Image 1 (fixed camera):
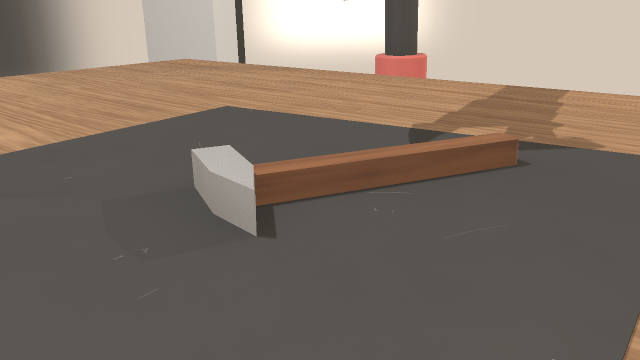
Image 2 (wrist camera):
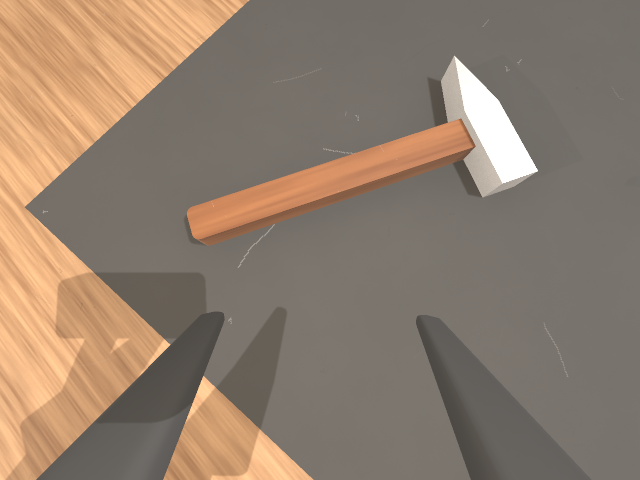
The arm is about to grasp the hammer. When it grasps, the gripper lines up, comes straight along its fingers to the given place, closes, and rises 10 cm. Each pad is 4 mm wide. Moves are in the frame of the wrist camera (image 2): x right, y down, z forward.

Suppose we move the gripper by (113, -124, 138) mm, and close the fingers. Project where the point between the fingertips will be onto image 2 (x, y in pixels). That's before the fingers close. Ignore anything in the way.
(475, 99)

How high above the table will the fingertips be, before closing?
4 mm

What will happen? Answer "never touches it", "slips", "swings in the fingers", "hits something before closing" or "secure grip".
secure grip

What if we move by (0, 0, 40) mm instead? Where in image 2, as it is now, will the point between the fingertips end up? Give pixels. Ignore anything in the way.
(319, 293)

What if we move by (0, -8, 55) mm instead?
(320, 270)
